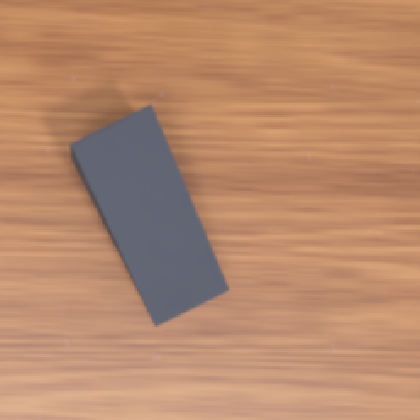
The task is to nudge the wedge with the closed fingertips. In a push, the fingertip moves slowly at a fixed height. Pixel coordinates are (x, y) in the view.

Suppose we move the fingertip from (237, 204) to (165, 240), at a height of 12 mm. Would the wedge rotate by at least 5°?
Yes

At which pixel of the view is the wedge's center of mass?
(139, 196)

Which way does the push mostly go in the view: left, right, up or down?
left
